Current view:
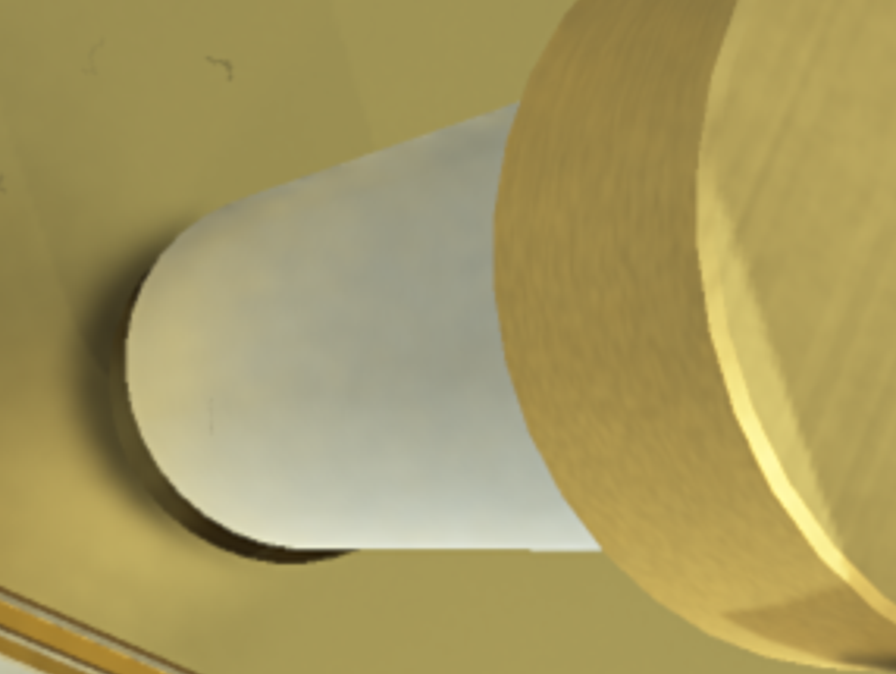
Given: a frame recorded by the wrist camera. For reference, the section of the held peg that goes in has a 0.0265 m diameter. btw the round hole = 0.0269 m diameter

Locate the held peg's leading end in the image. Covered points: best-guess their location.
(308, 370)
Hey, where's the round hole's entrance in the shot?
(288, 389)
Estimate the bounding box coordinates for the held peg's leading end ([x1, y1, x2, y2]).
[126, 192, 475, 547]
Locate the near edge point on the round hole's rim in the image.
(117, 434)
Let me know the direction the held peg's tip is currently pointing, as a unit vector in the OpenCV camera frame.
[-0.58, -0.02, 0.81]
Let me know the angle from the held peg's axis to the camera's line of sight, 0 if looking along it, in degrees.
20
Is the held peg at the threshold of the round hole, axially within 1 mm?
No
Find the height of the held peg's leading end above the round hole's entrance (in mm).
7.4
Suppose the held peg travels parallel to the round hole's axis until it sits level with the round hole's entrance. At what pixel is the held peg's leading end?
(274, 379)
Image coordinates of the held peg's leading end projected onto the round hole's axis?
(322, 380)
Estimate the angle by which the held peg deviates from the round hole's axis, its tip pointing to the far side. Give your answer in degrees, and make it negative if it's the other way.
1
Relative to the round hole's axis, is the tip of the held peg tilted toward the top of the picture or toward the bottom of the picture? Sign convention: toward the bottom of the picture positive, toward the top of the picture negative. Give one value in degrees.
-2
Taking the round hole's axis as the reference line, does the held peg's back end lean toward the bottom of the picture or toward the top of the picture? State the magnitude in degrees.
2° down
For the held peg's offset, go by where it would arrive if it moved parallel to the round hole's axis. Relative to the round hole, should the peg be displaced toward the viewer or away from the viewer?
Away from the viewer
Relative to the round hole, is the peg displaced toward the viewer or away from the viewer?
Toward the viewer
